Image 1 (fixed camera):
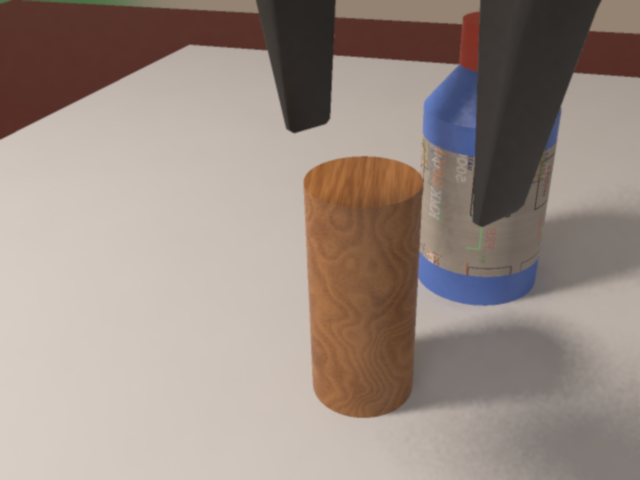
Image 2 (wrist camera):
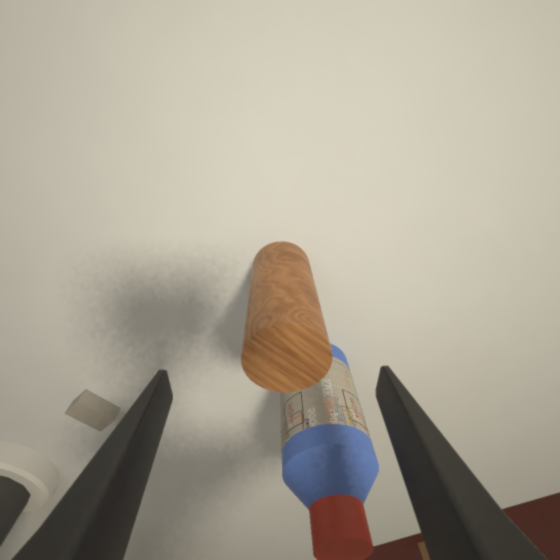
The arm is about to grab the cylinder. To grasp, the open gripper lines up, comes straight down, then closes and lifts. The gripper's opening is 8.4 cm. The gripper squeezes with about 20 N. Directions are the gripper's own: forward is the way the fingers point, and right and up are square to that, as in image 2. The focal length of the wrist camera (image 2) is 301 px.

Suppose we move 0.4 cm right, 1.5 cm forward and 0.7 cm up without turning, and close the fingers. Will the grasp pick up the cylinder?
Yes

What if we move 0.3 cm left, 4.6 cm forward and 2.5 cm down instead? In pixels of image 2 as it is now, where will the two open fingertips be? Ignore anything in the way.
(195, 351) and (341, 349)

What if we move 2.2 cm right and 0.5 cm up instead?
(224, 372) and (435, 368)

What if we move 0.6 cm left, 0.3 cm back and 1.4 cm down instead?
(160, 413) and (360, 408)

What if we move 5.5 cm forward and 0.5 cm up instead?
(197, 298) and (348, 296)

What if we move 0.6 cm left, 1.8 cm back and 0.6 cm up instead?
(135, 412) and (379, 407)

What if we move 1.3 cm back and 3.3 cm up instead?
(138, 340) and (407, 336)

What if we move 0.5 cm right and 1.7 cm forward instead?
(191, 353) and (376, 350)

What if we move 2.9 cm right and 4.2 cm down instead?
(247, 444) and (423, 440)
